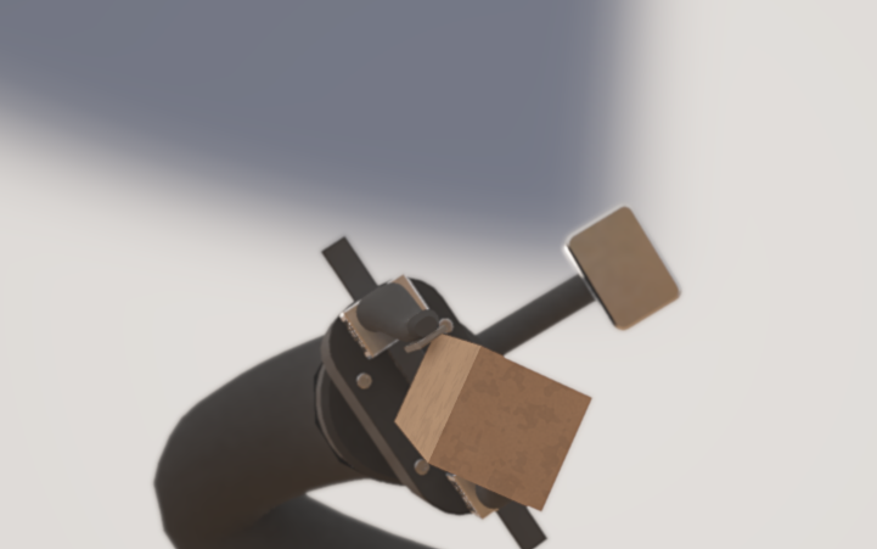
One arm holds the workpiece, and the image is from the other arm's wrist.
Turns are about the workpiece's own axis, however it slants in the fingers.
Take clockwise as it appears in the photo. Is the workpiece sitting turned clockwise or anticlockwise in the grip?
anticlockwise
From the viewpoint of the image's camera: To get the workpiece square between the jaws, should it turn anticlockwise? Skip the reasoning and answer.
no
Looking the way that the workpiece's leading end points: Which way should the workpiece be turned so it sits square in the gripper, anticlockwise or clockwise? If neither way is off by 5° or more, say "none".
anticlockwise
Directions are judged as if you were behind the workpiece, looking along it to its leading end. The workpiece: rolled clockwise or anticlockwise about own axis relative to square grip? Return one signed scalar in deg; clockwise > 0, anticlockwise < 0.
32
